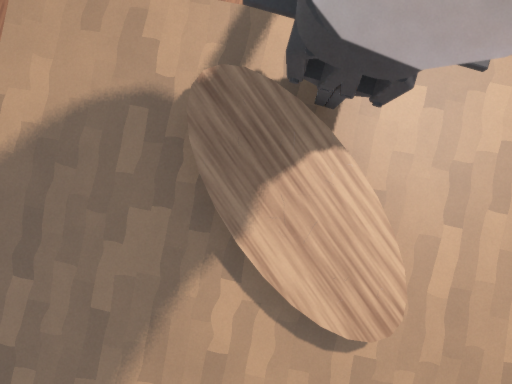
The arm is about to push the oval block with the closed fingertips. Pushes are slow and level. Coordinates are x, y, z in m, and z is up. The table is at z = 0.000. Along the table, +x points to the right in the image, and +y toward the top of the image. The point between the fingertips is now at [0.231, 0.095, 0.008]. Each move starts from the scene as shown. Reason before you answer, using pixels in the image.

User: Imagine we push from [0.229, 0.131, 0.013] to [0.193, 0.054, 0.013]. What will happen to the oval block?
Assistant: Center of mass: [294, 202]
Path: [327, 18] to [261, 159]
Looking along the push, its line passes 0.026 m right of the center of mass.
Pushing on the right turns it counterclockwise.
Answer: It slides, and turns counterclockwise by about 20° (seen from above).

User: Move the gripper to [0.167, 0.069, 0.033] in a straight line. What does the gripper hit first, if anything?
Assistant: Path of the gripper's tip: [329, 86] to [211, 127]
Height above the table: 0.008 m to 0.033 m
After 0.009 m, a finger hits the oval block at [302, 102].
Answer: The oval block
